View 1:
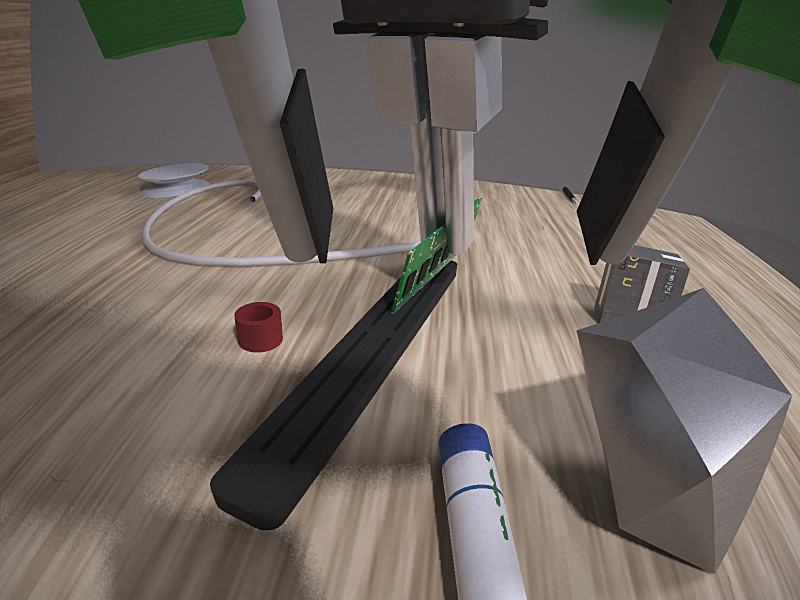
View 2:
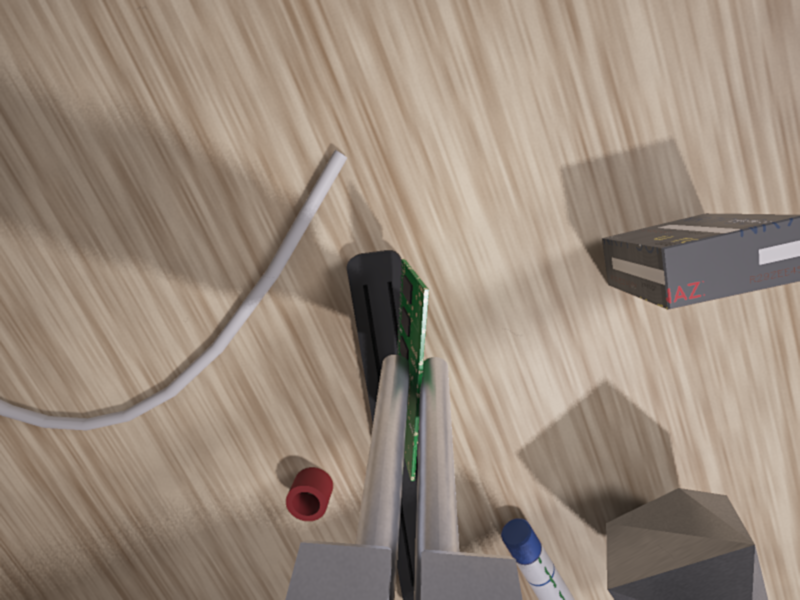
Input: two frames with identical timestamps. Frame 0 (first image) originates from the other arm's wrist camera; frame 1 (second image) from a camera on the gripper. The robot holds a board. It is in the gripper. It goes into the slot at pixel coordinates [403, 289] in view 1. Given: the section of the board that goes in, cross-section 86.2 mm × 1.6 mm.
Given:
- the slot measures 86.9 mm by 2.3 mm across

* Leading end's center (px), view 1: (432, 276)
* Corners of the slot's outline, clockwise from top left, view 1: (424, 264), (427, 264), (375, 324), (371, 323)
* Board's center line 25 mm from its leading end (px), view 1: (443, 242)
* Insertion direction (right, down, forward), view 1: [-0.06, 0.88, 0.47]
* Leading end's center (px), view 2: (399, 346)
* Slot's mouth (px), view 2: (378, 368)
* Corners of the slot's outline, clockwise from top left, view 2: (363, 287), (367, 287), (392, 442), (388, 442)
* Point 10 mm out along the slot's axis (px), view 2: (376, 377)
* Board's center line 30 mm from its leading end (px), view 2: (413, 381)
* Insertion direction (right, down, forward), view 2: [0.06, -0.23, 0.97]
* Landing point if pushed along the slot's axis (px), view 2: (399, 342)
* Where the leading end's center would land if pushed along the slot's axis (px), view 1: (431, 285)
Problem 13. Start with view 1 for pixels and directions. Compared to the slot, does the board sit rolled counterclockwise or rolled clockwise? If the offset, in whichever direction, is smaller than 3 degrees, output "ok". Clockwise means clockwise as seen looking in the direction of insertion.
Clockwise
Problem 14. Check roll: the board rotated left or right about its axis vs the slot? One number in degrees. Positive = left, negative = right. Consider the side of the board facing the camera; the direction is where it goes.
9.7
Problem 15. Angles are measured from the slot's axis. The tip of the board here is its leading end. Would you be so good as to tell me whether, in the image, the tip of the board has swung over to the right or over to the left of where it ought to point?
It has swung 9.9° over to the left.
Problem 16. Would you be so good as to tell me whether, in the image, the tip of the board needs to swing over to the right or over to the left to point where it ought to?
It needs to swing 9.9° over to the right.
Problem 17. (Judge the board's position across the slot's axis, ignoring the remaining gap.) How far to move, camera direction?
8.7 mm toward the camera.
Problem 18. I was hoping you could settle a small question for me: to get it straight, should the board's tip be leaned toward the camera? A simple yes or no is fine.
Yes
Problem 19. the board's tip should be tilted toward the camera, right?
yes
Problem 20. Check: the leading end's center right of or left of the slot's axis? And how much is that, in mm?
Right, 15.7 mm
